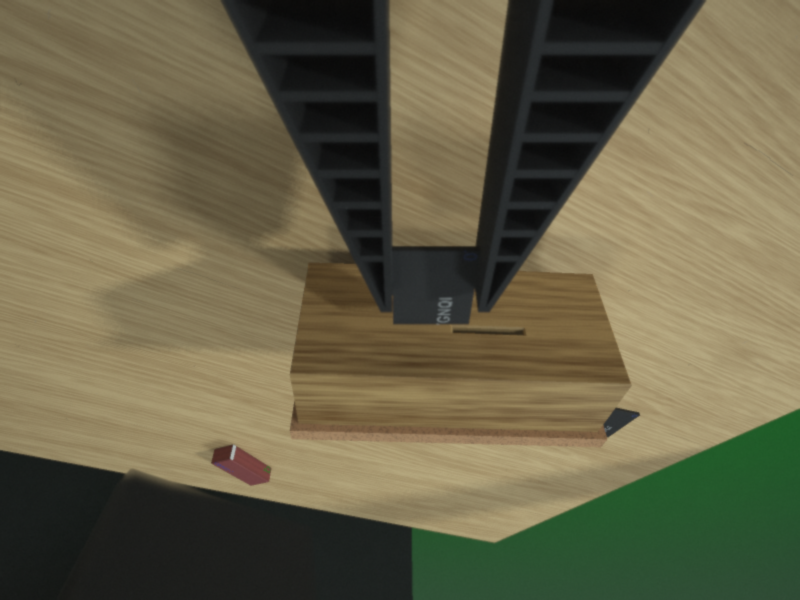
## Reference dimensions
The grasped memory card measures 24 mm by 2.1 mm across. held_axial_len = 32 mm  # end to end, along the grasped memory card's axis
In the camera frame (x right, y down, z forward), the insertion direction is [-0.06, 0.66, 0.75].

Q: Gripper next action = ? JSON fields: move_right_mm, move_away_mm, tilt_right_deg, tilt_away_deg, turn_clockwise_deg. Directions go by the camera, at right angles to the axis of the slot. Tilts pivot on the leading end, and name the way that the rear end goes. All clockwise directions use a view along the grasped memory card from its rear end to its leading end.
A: {"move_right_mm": 18.8, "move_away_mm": 9.6, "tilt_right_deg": 3, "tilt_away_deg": 1, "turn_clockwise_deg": 0}
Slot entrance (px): x=488, y=330
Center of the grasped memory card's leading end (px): x=430, y=322
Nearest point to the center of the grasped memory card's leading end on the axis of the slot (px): x=493, y=313
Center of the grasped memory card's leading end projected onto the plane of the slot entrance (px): x=428, y=338
